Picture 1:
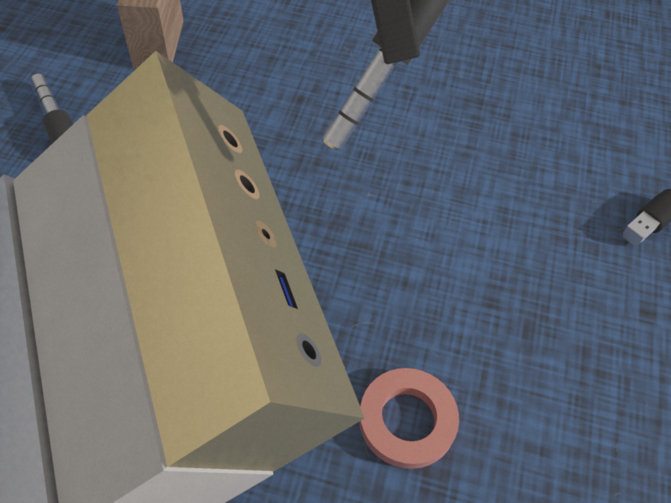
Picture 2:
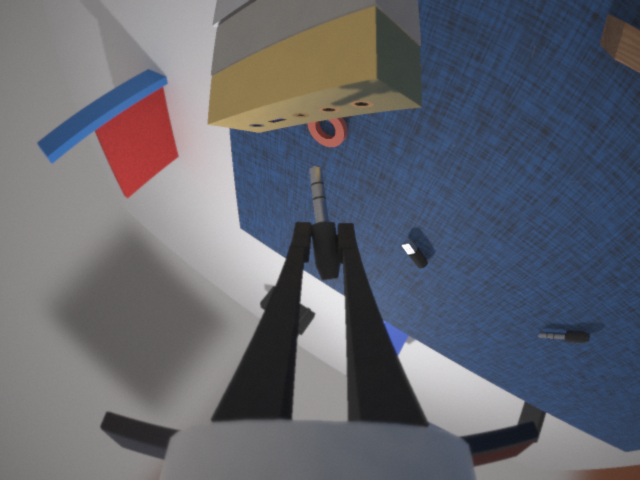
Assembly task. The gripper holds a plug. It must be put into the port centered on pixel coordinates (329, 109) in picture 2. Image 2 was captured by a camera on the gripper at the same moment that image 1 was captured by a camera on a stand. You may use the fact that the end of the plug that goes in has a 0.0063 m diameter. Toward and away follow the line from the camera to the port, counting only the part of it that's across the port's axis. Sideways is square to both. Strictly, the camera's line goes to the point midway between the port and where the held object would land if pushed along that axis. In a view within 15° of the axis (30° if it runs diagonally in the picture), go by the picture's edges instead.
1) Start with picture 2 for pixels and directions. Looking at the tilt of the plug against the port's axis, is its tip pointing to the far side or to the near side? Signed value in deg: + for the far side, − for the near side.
19
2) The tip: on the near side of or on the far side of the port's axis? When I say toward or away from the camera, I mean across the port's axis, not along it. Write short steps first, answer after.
Picture 2: tip at (315, 167), port at (329, 109)
Picture 1: tip at (330, 146), port at (247, 184)
Let g be the gap along the axis, d the offset away from picture 2's camera, and s the offset to the right in picture 2
s ≈ -6.0 mm
In picture 2 it looks 29.4 mm out along the axis: 0.96 g + 0.27 d + 0.01 s = 29.4
In picture 1 it looks 5.9 mm across the axis (down is positive): 0.99 d - 0.13 s = 5.9
Solving: g = 29.2 mm, d = 5.2 mm
So: far side
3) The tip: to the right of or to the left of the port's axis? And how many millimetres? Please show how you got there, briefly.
Tip at (315, 167), port at (329, 109)
Gap along the axis ≈ 29.1 mm
Pushed straight in, it lands at (317, 112)
Its miss has a component of 11.9 px left
Scale that way ≈ 1.98 px/mm
Offset = 11.9 / 1.98 = 6.0 mm
So: left, 6.0 mm
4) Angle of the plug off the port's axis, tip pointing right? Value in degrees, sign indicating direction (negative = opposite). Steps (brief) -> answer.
Tip at (315, 167)
50 mm back along its center line: (328, 266)
If it were straight, that would be at (313, 265)
The difference has a component of 15.1 px right
At about 2.03 px/mm, that's 15.1 / 2.03 = 7.4 mm
Its tail end leans asin(7.4 / 50) = 9° that way, so its tip points left
So: -9
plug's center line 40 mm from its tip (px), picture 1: (410, 20)
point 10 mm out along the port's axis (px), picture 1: (271, 165)
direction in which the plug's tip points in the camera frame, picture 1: [-0.54, 0.80, 0.26]
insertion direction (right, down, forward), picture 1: [-0.77, 0.54, 0.33]
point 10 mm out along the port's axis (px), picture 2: (328, 129)
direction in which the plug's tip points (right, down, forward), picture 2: [-0.13, -0.97, 0.20]
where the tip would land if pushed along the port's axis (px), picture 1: (254, 204)
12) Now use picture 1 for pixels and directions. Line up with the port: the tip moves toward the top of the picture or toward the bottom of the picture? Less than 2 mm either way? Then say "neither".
up
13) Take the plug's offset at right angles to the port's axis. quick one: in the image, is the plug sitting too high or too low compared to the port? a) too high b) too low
b
